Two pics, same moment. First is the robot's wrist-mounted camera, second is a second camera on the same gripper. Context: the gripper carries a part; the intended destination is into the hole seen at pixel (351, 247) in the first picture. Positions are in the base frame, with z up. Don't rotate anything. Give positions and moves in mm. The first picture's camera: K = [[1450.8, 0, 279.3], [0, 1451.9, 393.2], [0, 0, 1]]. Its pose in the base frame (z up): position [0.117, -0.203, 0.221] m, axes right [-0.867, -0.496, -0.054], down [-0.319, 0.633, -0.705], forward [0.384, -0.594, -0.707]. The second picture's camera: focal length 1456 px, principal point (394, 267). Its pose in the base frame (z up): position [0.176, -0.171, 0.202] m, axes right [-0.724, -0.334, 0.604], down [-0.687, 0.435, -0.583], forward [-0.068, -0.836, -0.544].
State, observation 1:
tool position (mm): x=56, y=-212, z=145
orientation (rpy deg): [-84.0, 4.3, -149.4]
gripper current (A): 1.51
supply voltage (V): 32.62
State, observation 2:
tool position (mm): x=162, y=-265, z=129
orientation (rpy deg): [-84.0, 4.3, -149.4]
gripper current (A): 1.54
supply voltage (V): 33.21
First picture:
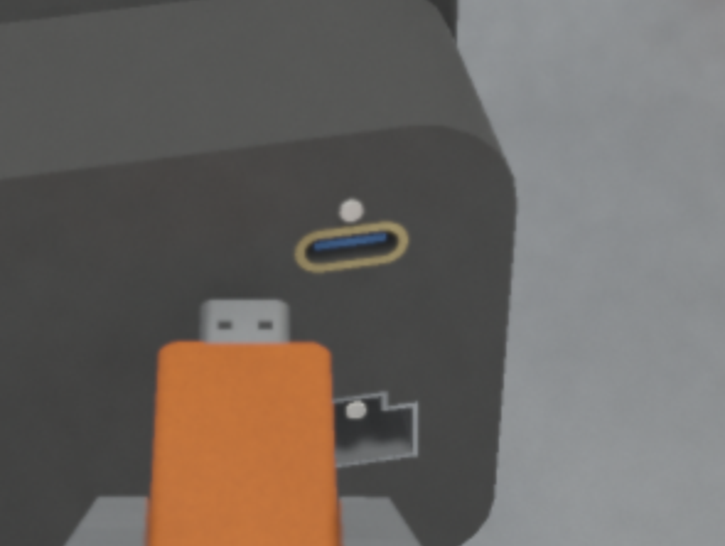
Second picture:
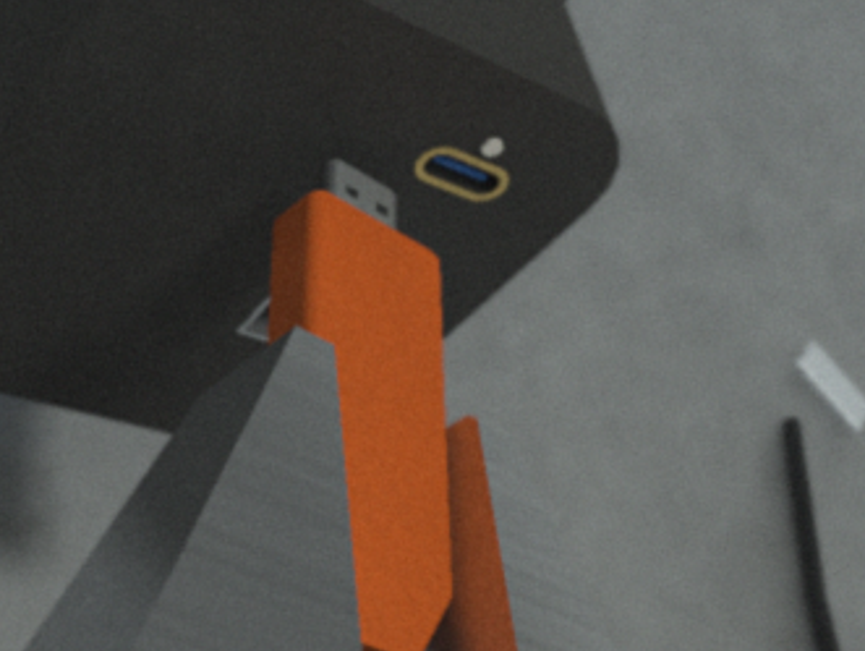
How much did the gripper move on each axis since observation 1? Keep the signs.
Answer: x=106, y=-53, z=-16
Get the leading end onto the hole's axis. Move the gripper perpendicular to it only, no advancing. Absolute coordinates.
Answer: x=154, y=-272, z=133
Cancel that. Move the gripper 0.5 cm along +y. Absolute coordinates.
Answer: x=162, y=-260, z=129
